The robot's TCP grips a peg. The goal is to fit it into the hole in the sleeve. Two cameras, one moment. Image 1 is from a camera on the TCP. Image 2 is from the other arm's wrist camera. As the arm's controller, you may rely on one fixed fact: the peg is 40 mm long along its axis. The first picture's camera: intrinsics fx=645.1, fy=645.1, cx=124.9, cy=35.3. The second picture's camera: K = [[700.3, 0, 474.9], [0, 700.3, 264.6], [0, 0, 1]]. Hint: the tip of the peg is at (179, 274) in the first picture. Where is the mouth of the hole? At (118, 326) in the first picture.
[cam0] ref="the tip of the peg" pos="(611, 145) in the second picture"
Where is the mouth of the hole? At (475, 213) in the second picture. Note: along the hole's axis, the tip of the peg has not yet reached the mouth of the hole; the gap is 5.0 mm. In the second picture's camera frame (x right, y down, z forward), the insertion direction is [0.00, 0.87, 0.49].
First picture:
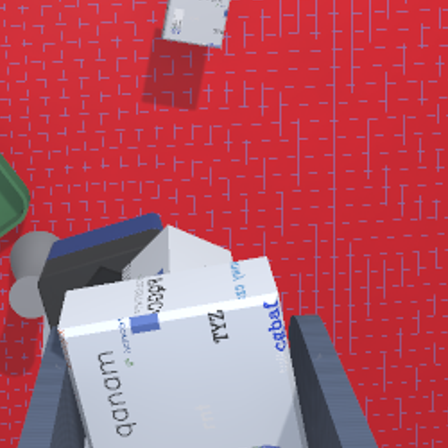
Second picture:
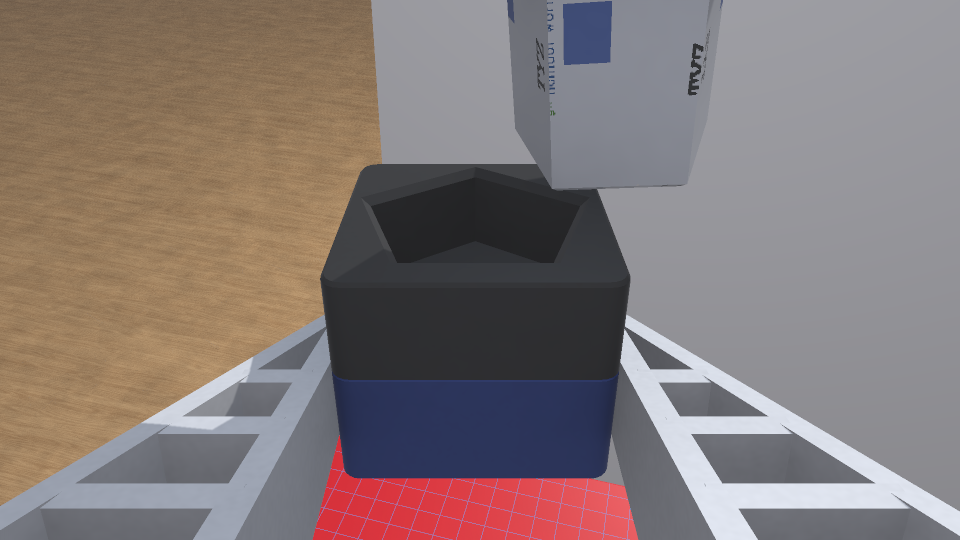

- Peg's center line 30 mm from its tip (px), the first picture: (185, 369)
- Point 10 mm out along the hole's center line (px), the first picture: (117, 347)
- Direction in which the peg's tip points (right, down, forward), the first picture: [0.04, -0.20, 0.98]
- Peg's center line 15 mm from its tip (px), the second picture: (616, 27)
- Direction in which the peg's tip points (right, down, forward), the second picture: [0.09, 0.76, 0.64]
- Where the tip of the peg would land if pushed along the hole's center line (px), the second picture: (608, 182)
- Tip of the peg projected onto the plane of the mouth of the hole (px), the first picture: (177, 266)
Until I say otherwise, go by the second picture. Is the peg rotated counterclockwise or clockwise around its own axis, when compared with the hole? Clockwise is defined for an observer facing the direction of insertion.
Clockwise
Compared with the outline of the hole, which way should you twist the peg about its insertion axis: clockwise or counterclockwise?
Twist it counterclockwise.
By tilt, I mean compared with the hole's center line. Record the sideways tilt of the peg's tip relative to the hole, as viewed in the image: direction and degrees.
Right, 4°
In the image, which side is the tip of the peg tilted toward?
Right
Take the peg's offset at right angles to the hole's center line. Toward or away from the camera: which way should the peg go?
Toward the camera
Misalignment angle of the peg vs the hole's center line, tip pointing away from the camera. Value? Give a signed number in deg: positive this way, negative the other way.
11
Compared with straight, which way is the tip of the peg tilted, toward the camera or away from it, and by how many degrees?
Away from the camera, 11°
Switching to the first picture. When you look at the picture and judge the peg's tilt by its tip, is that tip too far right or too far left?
The tip is too far right.
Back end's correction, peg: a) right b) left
a
